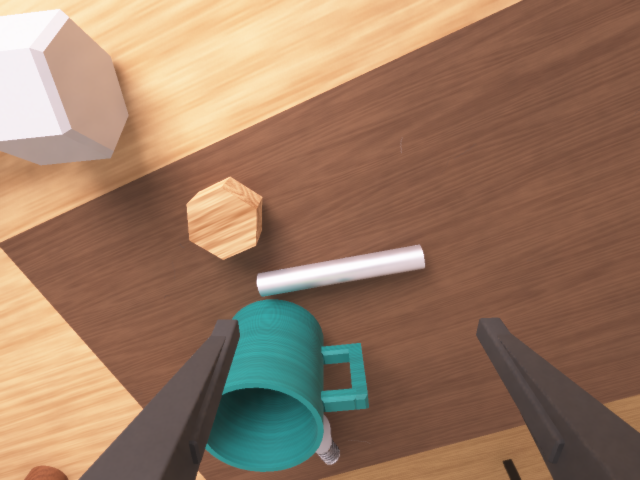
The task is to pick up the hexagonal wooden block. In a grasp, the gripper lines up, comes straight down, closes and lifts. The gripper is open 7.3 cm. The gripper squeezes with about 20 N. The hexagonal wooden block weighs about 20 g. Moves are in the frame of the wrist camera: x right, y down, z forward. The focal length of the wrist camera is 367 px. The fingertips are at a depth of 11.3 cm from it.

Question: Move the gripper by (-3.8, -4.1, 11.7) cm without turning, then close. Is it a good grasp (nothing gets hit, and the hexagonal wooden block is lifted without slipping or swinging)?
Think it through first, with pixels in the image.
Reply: Open fingertips: (219, 217) and (336, 216)
Their height above the table: 1.1 cm
Way in: a finger hits the hexagonal wooden block at (203, 221).
Answer: No

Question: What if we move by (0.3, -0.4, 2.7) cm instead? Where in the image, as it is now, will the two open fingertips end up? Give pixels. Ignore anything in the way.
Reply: (262, 300) and (454, 298)

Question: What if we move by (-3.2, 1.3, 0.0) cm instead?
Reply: (134, 371) and (371, 370)

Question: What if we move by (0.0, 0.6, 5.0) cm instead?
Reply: (264, 313) and (428, 312)

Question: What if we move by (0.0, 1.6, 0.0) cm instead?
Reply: (239, 381) and (476, 380)
